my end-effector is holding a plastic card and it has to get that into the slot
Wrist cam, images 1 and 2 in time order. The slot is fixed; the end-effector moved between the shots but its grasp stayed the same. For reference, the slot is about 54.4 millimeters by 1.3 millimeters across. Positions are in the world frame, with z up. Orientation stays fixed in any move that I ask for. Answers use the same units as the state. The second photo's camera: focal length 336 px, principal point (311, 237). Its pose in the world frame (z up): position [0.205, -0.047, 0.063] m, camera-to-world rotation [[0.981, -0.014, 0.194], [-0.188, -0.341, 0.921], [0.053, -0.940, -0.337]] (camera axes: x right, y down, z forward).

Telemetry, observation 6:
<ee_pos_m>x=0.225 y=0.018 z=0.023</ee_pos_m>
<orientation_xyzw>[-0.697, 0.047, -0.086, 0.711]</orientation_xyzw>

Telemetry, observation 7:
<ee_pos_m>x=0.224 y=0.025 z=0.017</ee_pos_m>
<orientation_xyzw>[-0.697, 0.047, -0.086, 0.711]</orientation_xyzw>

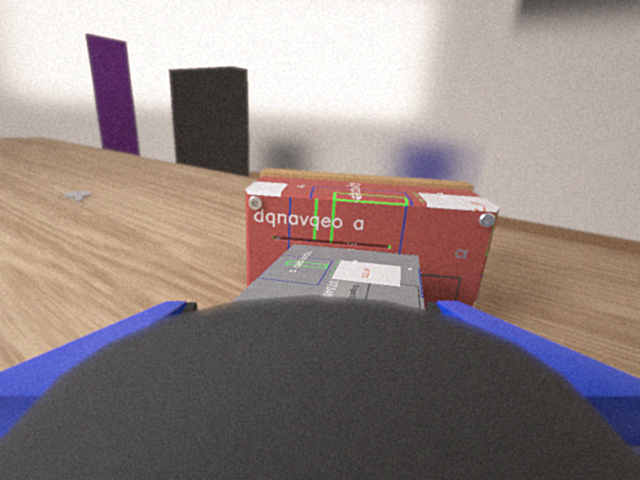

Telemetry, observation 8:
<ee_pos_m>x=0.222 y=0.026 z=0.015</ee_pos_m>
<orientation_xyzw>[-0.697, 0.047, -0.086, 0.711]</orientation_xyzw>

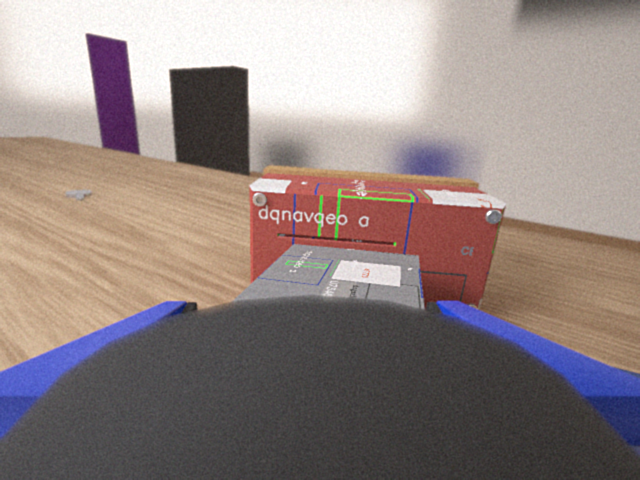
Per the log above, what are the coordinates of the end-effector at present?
x=0.222 y=0.026 z=0.015
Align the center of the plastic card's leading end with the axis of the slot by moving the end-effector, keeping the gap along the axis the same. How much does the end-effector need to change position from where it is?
x=-0.008 y=0.002 z=0.000
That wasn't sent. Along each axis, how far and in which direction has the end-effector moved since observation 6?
x=-0.003 y=0.008 z=-0.008
